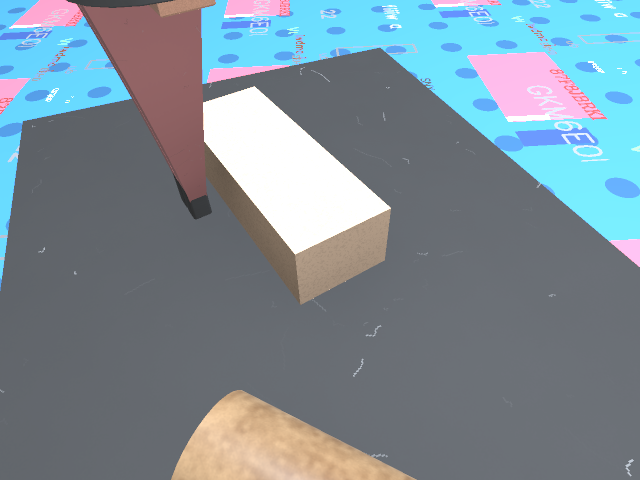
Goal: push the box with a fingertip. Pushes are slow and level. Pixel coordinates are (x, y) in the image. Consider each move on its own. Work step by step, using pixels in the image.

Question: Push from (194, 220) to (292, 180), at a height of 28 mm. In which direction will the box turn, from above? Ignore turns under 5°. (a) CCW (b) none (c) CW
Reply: Center of mass: (274, 179)
Looking along the push, its line passes 19 mm right of the center of mass.
Pushing on the right turns it counterclockwise.
Answer: a

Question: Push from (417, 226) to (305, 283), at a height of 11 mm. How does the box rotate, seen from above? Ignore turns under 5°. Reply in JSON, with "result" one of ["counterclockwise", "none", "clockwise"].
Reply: Center of mass: (274, 179)
Looking along the push, its line passes 63 mm left of the center of mass.
Pushing on the left turns it clockwise.
Answer: {"result": "clockwise"}

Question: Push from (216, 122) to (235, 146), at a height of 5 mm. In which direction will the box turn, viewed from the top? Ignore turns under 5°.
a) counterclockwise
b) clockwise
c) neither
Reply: Center of mass: (274, 179)
The line of the push goes through the center of mass.
That leaves almost no lever to turn it.
Answer: c

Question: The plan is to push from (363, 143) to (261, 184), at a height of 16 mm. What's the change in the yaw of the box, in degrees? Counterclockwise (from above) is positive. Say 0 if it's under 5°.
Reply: Center of mass: (274, 179)
The line of the push goes through the center of mass.
That leaves almost no lever to turn it.
Answer: 0

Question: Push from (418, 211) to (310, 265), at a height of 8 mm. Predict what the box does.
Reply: Center of mass: (274, 179)
Looking along the push, its line passes 53 mm left of the center of mass.
Pushing on the left turns it clockwise.
Answer: It slides, and turns clockwise by about 25° (seen from above).

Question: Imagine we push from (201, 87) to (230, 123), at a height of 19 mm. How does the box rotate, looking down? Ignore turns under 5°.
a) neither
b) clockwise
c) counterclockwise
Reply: Center of mass: (274, 179)
The line of the push goes through the center of mass.
That leaves almost no lever to turn it.
Answer: a
